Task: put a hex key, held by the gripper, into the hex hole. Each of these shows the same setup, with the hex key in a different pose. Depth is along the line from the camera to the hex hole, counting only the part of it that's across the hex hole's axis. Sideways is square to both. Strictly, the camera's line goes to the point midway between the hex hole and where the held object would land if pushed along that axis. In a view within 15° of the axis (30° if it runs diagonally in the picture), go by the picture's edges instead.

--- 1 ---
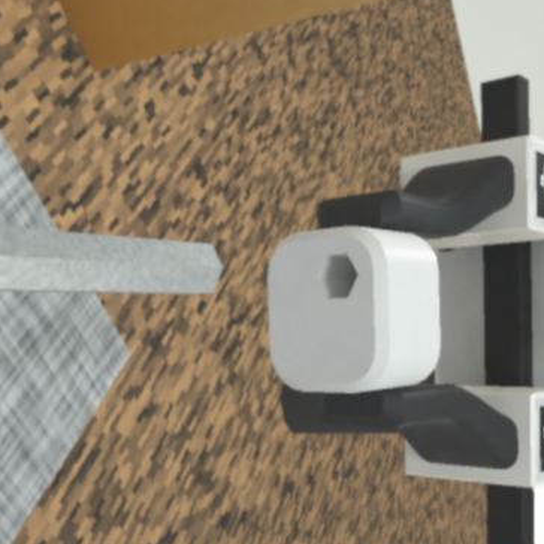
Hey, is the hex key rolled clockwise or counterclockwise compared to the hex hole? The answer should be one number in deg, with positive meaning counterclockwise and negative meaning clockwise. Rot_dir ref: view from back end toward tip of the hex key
0
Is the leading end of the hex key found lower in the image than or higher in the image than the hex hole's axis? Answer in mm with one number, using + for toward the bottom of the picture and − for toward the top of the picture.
0
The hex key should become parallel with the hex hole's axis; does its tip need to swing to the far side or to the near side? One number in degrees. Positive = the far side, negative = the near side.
0
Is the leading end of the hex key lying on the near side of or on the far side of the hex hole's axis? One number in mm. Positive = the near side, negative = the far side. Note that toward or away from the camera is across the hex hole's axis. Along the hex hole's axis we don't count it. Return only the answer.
0
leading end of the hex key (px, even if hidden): (204, 269)

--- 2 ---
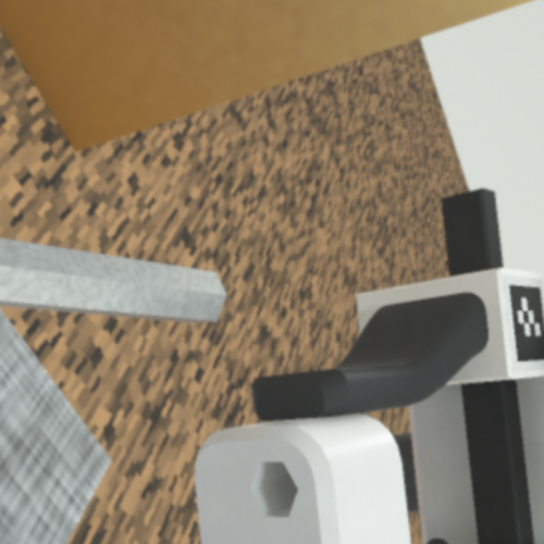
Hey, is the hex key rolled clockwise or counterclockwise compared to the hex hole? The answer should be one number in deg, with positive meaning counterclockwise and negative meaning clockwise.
-3
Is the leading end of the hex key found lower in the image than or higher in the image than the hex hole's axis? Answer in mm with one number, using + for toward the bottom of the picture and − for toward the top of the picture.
-23
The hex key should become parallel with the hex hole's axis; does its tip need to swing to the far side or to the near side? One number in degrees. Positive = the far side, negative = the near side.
+1
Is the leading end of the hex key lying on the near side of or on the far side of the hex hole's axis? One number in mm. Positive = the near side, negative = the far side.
-5
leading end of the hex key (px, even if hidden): (208, 298)

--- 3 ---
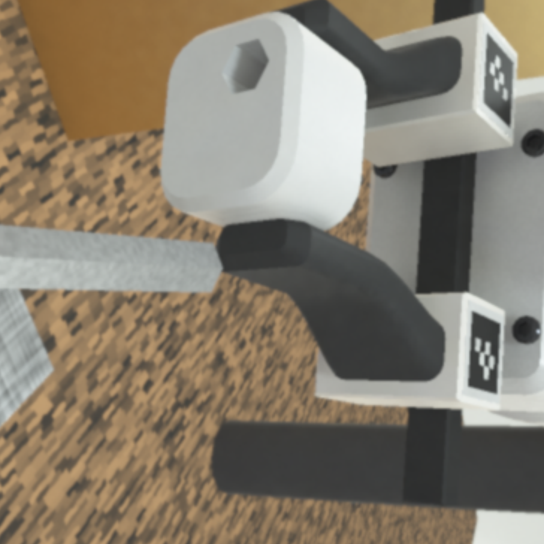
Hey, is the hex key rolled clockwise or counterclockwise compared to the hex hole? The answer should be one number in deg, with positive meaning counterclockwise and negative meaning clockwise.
-6
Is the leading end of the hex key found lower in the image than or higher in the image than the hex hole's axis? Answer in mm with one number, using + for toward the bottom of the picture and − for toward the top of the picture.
+24
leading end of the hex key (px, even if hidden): (204, 267)
